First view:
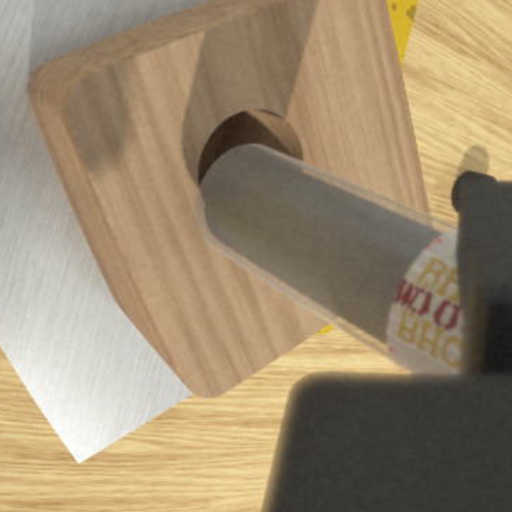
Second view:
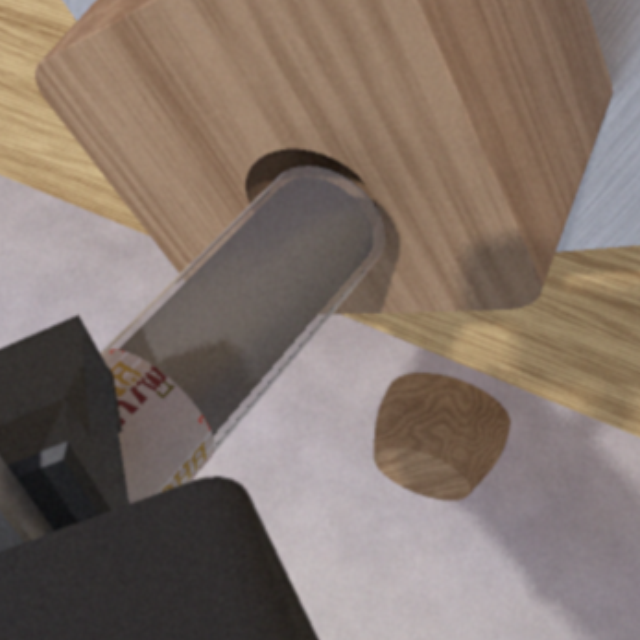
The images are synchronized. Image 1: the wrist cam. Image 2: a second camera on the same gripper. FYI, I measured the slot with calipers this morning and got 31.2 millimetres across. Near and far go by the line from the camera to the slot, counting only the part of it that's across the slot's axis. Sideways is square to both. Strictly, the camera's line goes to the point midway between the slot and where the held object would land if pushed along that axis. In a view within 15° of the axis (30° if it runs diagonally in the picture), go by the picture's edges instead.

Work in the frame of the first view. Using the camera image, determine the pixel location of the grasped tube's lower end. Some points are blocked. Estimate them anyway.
[240, 197]

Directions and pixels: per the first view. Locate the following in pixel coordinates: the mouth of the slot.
[253, 169]

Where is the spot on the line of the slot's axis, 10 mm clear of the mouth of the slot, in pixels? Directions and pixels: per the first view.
[272, 177]

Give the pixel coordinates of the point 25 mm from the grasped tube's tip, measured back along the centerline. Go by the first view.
[309, 234]

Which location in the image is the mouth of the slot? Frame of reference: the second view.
[308, 203]

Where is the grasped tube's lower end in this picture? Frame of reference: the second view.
[325, 219]

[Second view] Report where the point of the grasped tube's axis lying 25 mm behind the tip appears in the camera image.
[259, 290]

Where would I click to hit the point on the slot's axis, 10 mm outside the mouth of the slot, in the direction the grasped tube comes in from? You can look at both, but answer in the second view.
[290, 233]

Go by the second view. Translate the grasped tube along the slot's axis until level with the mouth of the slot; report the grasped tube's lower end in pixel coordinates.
[341, 191]

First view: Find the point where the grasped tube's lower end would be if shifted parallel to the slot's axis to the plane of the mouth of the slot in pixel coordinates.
[224, 189]

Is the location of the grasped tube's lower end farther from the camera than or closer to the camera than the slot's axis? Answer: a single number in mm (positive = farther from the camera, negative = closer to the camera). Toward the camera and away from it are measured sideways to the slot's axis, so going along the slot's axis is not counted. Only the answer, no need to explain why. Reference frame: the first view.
-5.4

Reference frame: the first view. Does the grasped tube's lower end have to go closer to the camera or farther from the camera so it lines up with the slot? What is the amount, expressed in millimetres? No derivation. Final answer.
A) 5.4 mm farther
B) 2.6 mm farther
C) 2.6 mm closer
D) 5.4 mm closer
A

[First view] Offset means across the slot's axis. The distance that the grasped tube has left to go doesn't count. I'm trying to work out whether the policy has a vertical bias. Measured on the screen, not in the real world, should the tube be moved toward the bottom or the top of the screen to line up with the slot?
Top

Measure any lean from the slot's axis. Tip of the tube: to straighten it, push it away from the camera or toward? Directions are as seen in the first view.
Away

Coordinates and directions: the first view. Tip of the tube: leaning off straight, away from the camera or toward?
Toward

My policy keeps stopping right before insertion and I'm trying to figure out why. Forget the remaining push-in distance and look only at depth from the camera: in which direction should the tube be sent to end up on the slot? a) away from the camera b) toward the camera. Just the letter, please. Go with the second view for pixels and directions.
a

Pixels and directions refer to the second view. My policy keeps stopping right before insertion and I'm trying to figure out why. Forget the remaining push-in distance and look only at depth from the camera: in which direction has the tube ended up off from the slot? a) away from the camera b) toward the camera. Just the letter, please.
b

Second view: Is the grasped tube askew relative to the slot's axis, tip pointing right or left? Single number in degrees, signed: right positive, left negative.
10

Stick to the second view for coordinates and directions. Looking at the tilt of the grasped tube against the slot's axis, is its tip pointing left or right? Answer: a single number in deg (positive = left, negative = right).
-10
